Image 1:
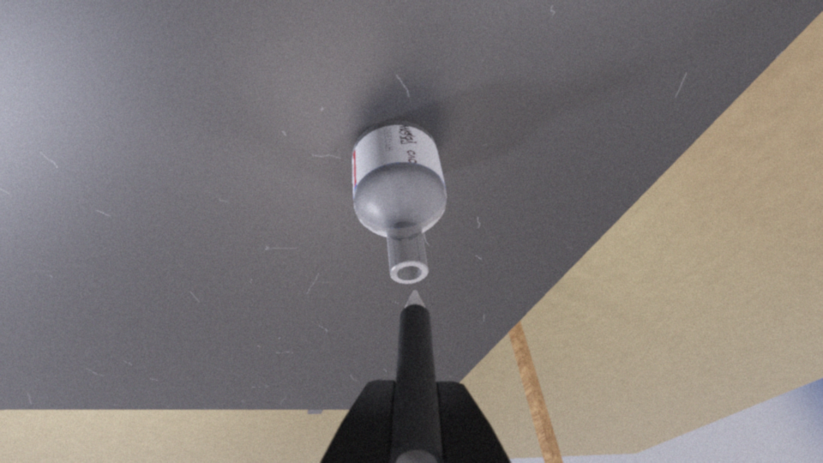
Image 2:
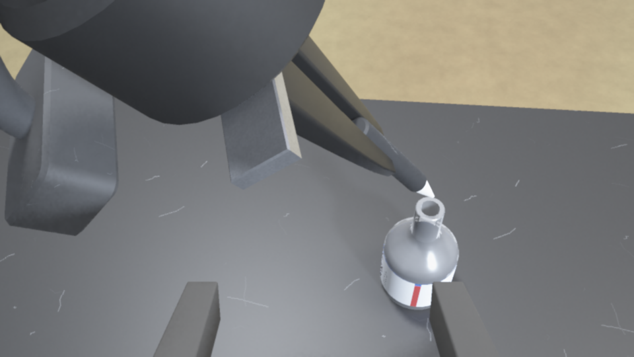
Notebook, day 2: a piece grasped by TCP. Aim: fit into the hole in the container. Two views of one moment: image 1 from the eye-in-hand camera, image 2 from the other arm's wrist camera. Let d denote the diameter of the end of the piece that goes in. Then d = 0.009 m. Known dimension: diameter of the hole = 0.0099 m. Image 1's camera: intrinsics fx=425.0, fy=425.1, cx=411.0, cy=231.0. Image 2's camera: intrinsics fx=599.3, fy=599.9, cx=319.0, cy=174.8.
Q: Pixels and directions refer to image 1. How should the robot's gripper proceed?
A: Tilt the piece's rear end 3 degrees to the right and 33 degrees further from the camera, pivoting on its tip. Move the piece 1.2 mm to the left and 0.6 mm nearer to the camera. Then slide it straight in.
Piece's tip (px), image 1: (414, 292)
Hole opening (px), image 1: (409, 273)
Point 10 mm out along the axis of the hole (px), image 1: (412, 295)
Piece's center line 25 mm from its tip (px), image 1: (415, 325)
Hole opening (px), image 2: (430, 208)
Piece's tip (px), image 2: (432, 196)
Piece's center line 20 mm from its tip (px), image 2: (416, 182)
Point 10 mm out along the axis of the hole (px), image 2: (432, 196)
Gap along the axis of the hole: 8.4 mm
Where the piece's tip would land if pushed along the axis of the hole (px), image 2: (430, 206)
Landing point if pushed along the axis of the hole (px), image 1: (412, 273)

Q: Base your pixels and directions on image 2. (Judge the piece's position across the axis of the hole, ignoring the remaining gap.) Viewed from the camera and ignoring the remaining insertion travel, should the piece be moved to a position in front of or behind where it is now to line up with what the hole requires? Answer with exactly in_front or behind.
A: in_front
